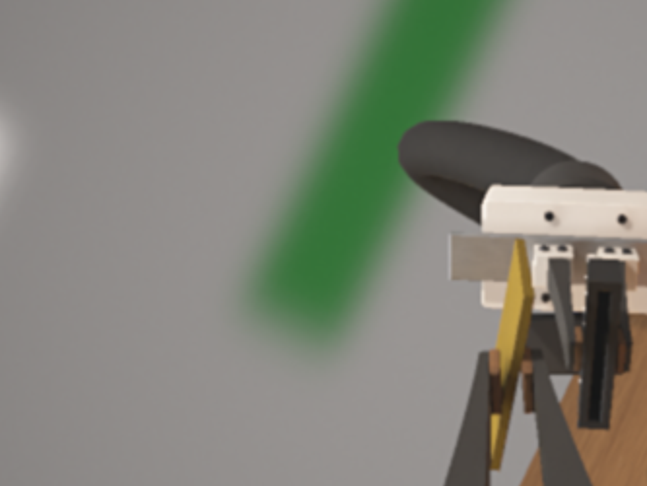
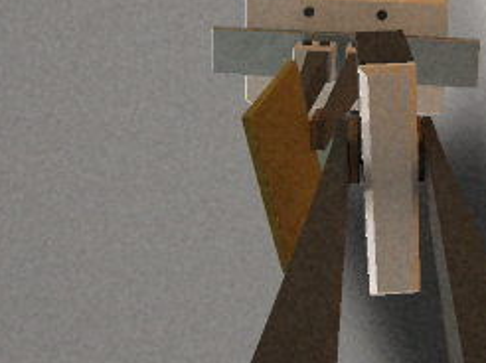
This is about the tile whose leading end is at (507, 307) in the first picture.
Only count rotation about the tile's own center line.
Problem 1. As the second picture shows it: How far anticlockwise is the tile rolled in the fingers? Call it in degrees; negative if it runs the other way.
13
